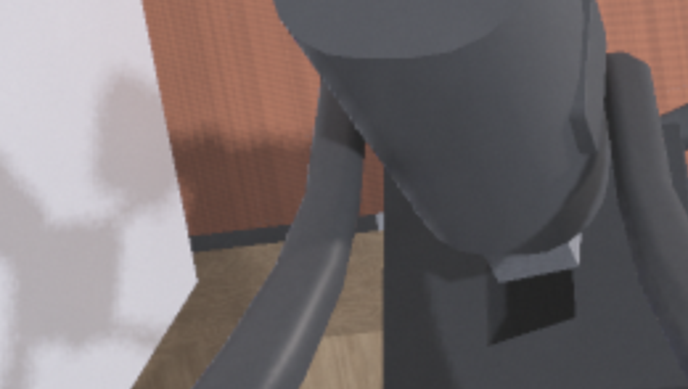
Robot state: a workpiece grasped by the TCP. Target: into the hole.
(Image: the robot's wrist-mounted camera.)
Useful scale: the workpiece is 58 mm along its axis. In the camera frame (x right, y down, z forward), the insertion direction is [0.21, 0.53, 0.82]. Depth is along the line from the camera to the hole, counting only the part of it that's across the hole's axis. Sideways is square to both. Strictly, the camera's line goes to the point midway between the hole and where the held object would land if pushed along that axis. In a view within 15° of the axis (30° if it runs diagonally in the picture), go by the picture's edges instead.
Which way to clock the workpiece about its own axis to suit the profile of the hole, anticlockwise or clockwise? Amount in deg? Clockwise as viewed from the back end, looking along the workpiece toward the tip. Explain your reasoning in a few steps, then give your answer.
Across its tip, its midline runs from (508, 223) to (580, 224)
Matched to the hole, that would run from (508, 227) to (580, 219)
So it's rolled about 7° clockwise
So: Anticlockwise, 7°
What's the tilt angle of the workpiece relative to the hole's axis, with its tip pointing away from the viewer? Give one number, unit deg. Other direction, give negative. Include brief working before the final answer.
If it were straight, the workpiece would be seen about 22° from end-on
It's seen about 26° from end-on
Its back end leans 26 - 22 = 4° away from the viewer, so its tip points toward the viewer
So: -4
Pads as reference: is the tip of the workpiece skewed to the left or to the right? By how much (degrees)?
Right, 12°
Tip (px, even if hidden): (544, 223)
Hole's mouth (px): (528, 271)
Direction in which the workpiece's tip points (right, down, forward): [0.23, 0.59, 0.77]
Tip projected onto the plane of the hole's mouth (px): (556, 250)
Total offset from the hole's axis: 4.1 mm
